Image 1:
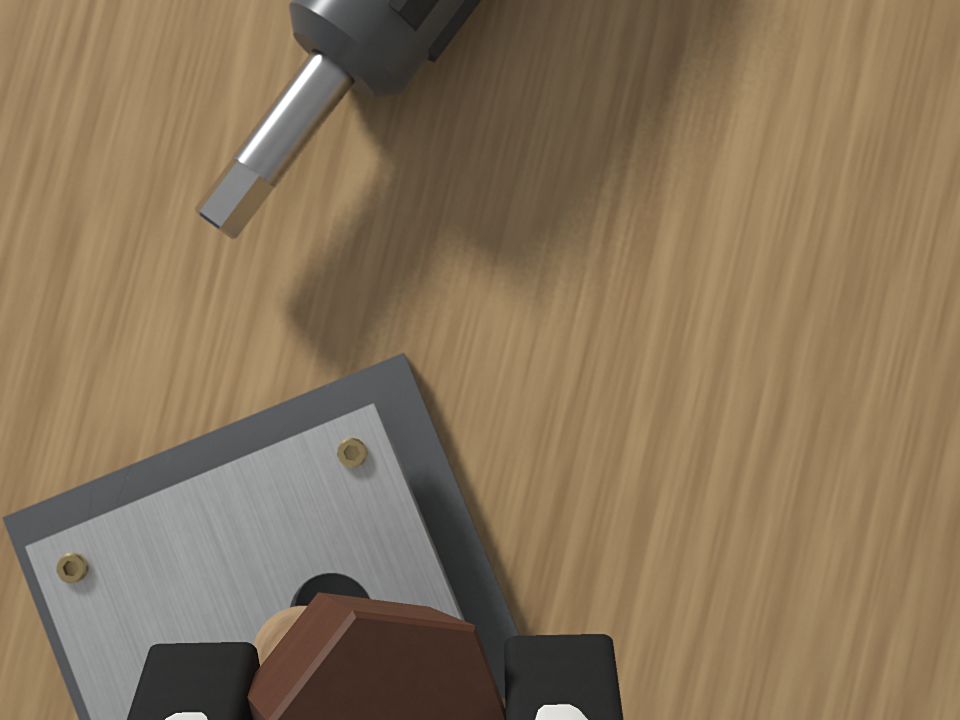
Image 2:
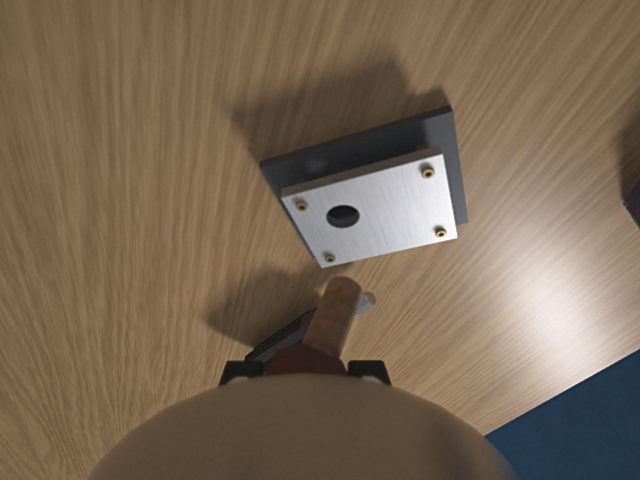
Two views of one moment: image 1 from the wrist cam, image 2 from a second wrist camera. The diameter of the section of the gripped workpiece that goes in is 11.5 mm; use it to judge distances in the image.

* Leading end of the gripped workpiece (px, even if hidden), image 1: [297, 653]
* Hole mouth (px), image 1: [331, 615]
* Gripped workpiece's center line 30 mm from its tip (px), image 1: [360, 704]
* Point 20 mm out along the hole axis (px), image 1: [309, 639]
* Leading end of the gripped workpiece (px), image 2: [346, 285]
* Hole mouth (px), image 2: [342, 216]
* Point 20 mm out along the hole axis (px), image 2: [345, 260]
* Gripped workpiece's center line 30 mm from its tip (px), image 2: [313, 369]
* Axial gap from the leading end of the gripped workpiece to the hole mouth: 29.7 mm
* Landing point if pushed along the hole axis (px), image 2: [342, 216]
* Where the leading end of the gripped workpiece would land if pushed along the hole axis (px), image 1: [332, 615]
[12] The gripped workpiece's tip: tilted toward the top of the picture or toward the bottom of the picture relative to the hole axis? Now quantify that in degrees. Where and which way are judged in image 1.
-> Down, 1 degree
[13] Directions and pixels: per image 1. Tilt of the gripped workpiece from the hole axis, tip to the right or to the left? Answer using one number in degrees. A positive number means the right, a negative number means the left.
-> -21
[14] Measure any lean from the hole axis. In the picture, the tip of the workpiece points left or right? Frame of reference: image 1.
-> left
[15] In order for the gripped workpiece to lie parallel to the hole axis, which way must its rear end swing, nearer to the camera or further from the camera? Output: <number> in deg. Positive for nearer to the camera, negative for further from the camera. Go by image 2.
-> -2
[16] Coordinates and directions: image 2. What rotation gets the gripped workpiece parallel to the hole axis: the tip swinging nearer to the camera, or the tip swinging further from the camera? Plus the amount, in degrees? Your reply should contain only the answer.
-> Nearer, 2 degrees
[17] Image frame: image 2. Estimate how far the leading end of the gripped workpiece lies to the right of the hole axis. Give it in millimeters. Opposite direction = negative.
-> -0.2
